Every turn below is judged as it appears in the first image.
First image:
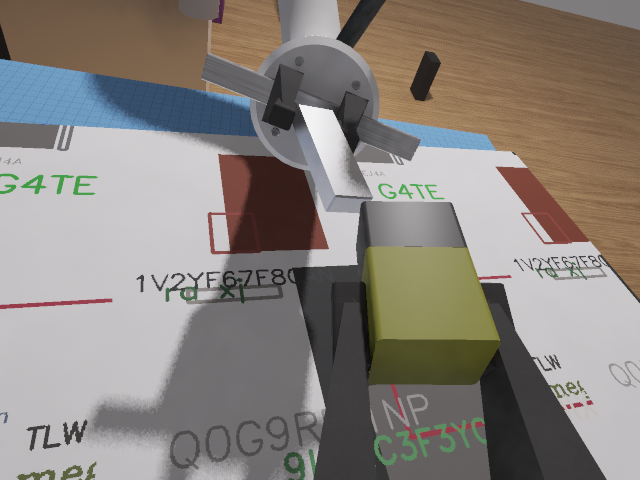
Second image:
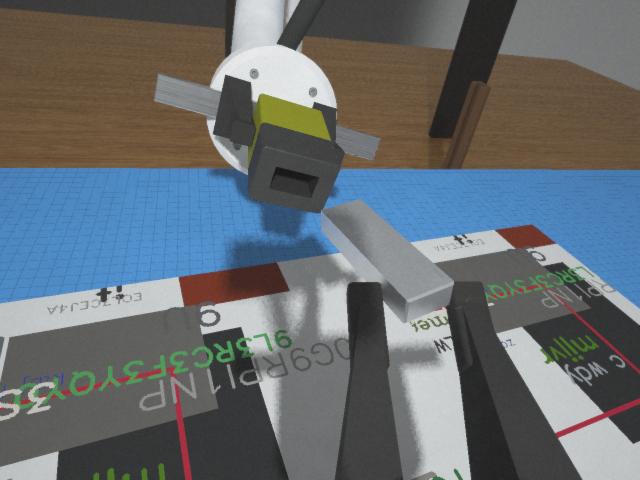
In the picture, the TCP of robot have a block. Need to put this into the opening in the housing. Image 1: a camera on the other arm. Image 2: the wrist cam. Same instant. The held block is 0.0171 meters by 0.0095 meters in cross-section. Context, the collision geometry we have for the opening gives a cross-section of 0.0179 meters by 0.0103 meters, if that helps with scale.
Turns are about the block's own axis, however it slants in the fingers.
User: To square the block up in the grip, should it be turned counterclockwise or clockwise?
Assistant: counterclockwise
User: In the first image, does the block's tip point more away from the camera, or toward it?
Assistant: toward
